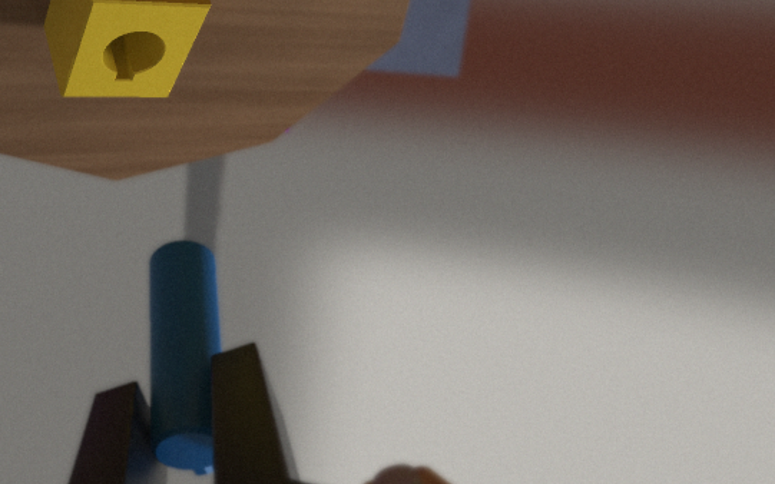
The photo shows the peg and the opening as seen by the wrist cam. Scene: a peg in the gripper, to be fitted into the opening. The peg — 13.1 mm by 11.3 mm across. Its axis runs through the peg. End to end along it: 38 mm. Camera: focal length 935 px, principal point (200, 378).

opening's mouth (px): (133, 54)
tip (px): (182, 261)
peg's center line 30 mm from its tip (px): (187, 404)
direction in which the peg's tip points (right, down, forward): [-0.04, -0.79, 0.61]
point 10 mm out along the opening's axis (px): (146, 99)
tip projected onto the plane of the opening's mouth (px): (125, 54)
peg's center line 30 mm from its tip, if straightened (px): (227, 427)
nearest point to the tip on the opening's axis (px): (190, 260)
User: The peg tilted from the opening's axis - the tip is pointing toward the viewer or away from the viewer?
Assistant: away
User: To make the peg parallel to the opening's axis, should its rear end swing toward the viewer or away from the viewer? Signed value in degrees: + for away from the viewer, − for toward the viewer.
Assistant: +21
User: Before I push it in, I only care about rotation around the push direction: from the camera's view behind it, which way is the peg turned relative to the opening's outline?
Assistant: Counterclockwise
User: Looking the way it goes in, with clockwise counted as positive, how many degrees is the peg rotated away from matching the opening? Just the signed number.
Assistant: -34
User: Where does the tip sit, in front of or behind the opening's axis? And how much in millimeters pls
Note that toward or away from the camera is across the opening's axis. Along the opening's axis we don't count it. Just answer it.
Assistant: in front, 0.6 mm
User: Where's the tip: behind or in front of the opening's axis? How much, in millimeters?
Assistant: in front, 0.6 mm
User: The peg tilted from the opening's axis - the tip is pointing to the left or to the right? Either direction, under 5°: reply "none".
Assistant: right
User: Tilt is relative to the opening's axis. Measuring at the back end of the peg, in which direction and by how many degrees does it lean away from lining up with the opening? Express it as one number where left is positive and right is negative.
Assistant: +9°
